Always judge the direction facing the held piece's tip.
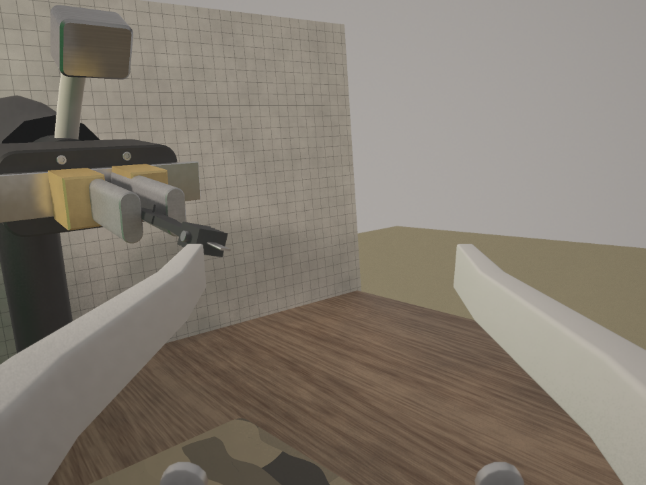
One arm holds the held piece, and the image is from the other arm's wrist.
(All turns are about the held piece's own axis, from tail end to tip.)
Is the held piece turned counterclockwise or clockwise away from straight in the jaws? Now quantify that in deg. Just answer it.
Clockwise, 17°
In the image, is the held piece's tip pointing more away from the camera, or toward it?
Toward
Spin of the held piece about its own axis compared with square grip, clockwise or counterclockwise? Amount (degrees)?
Clockwise, 17°
